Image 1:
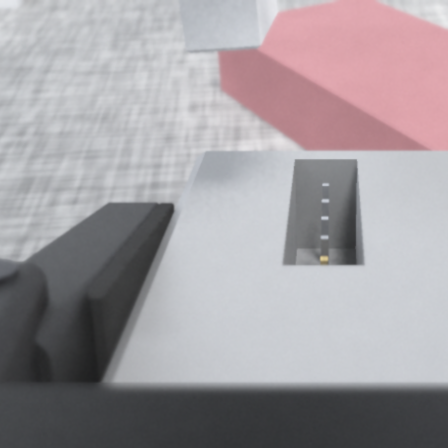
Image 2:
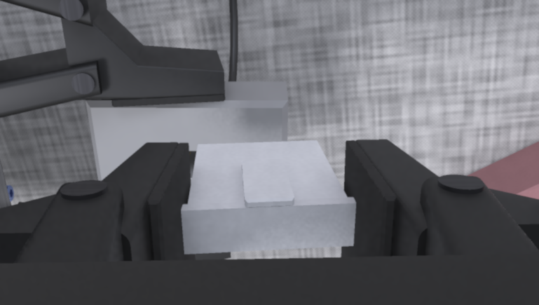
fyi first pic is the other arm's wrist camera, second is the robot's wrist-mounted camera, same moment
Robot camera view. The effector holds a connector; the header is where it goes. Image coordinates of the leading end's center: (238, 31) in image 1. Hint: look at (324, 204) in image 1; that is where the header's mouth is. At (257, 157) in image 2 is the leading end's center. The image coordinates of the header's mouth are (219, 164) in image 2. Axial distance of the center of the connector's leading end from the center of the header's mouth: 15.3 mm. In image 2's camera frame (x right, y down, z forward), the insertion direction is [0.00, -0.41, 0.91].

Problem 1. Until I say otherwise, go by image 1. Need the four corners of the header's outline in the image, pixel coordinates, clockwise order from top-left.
(294, 159), (357, 159), (364, 265), (282, 265)

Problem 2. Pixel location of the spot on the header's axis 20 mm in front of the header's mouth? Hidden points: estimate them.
(323, 3)

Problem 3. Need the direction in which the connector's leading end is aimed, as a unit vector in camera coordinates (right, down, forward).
[0.07, 0.92, 0.39]

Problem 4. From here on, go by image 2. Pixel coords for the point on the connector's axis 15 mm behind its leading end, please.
(263, 187)

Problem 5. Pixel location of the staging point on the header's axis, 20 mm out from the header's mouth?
(210, 207)

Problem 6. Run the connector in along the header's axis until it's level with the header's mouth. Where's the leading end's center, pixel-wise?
(259, 129)

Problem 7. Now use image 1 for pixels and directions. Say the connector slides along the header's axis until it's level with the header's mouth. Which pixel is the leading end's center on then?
(246, 168)

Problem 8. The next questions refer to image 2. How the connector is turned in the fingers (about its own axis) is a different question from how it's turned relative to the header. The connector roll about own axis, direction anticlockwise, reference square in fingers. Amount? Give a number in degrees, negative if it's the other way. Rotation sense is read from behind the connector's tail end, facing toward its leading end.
0

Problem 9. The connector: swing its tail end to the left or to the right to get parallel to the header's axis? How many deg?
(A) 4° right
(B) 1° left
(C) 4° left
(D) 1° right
C

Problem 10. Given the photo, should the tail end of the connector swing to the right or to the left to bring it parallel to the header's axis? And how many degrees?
4° left

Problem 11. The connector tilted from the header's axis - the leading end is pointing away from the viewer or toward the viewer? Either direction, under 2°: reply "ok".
Away

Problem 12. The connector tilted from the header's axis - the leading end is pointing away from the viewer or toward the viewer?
Away

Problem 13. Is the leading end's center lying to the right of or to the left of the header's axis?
Right

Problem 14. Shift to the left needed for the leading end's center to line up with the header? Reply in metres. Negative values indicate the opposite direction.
0.0082

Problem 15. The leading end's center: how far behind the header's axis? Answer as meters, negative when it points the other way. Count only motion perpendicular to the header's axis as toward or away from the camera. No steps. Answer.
-0.0103

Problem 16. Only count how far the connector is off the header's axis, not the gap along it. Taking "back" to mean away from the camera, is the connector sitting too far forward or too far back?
too far forward

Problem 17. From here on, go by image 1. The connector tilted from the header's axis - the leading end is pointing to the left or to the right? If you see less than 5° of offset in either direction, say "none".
none
